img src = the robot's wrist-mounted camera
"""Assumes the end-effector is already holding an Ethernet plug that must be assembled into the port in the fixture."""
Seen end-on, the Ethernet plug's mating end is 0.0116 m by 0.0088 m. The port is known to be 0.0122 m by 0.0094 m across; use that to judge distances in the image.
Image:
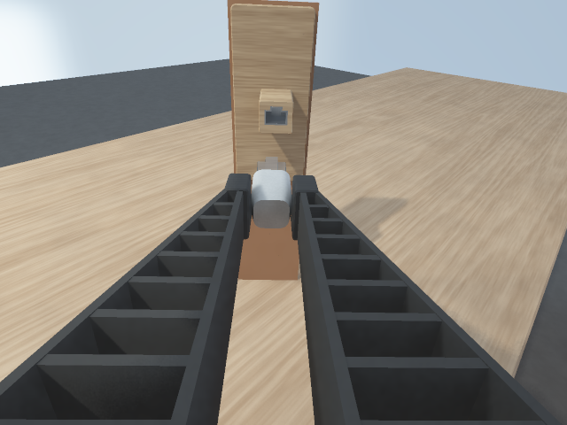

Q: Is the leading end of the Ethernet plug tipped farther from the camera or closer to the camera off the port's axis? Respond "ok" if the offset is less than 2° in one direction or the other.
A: ok
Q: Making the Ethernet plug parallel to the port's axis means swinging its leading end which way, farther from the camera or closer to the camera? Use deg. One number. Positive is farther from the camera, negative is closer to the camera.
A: -0.8
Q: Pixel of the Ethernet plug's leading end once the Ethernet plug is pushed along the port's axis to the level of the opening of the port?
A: [272, 116]
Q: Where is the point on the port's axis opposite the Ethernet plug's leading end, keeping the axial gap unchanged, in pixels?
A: [276, 169]
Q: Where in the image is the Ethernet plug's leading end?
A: [271, 168]
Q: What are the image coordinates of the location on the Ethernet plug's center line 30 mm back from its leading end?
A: [271, 203]
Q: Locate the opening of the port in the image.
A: [275, 117]
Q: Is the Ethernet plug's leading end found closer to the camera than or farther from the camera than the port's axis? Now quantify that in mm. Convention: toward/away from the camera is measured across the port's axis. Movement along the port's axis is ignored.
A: closer, 0.5 mm
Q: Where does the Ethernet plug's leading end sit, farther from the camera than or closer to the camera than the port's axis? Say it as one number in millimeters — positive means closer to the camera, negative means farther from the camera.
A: +0.5
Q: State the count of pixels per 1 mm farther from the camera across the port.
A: 1.7
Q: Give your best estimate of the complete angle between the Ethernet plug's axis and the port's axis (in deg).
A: 1.0°
